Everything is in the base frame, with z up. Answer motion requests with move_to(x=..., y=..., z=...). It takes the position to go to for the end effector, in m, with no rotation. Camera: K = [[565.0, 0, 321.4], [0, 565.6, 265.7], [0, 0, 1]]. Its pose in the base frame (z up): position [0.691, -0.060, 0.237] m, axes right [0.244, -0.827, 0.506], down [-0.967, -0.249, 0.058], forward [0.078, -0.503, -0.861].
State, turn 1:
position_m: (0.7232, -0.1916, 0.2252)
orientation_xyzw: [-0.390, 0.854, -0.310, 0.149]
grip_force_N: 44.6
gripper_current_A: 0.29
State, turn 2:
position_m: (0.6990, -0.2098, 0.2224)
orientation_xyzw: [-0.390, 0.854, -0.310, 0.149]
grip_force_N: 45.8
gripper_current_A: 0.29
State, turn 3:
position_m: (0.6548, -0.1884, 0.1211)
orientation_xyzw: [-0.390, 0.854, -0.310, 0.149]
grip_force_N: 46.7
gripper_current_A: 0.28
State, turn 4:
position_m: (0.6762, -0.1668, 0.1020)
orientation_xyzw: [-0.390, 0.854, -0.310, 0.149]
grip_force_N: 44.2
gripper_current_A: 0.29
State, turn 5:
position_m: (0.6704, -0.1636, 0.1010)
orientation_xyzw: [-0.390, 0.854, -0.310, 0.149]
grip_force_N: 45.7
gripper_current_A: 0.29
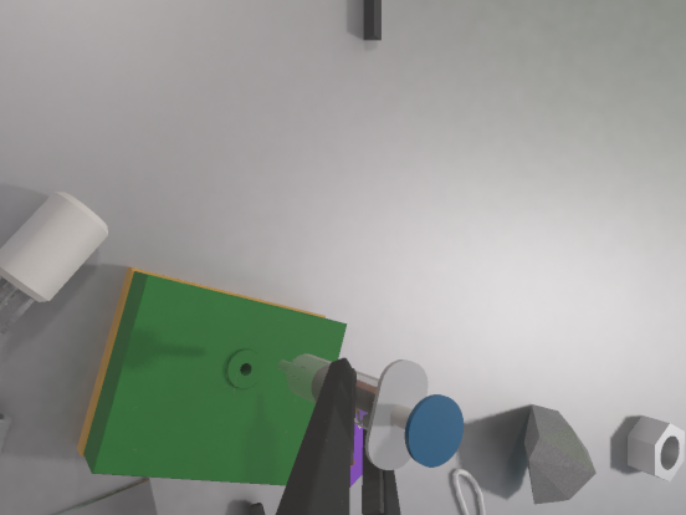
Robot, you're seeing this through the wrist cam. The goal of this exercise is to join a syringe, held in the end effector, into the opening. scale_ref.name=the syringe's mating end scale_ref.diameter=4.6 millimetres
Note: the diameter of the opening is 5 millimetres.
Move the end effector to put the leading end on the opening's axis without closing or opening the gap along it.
move_to(x=0.6638, y=-0.1584, z=0.1010)
